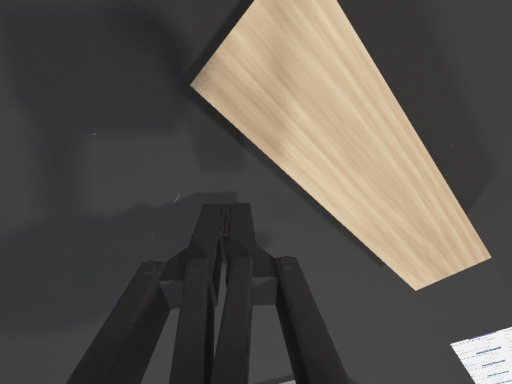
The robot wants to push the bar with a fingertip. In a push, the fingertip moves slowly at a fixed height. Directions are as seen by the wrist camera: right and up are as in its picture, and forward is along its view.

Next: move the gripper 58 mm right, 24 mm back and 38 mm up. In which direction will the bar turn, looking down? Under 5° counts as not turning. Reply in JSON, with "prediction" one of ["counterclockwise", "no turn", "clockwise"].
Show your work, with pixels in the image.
The push goes from (228, 217) to (376, 120).
In the image, it goes mostly right.
The center of mass is at (371, 181). Projected to the push's height, it's at (375, 185).
The push's line passes above the center of mass.
Pushing right, above the center of mass, turns it clockwise.
Answer: {"prediction": "clockwise"}
